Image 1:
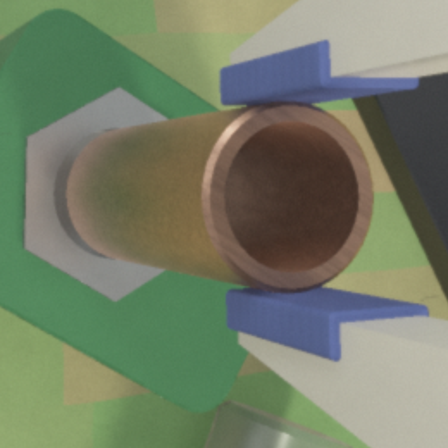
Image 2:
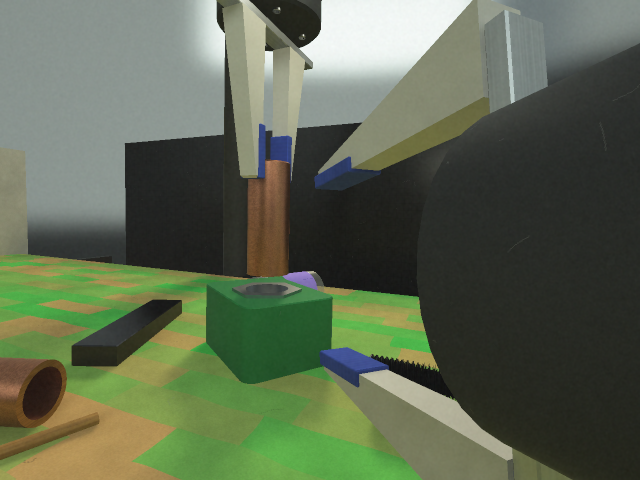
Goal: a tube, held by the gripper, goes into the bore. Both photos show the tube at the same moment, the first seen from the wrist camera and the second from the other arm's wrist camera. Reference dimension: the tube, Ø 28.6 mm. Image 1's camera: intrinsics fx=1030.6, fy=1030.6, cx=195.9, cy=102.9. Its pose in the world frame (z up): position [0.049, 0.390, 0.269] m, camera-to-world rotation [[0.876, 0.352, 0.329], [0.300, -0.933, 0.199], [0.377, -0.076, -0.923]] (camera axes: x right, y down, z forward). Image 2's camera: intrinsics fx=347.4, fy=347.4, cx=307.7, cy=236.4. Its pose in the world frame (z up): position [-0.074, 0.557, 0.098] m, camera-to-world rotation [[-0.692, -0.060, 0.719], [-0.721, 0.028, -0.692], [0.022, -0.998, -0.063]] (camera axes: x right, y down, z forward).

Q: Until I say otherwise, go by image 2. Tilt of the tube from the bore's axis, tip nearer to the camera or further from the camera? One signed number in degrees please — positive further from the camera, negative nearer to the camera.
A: 0
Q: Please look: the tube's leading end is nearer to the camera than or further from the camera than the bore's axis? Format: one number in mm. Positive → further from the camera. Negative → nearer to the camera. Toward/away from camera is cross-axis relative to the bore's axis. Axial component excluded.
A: -0.2
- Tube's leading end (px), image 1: (131, 193)
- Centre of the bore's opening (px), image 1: (117, 193)
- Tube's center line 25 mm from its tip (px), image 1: (172, 194)
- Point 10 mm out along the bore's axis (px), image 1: (131, 193)
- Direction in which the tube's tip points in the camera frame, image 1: [-0.38, 0.08, 0.92]
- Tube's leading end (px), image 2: (267, 273)
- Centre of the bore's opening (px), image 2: (267, 288)
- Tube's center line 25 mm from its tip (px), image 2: (268, 237)
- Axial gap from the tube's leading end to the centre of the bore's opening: 10.6 mm
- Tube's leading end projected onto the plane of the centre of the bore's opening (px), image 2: (267, 288)
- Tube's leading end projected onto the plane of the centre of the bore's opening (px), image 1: (116, 193)
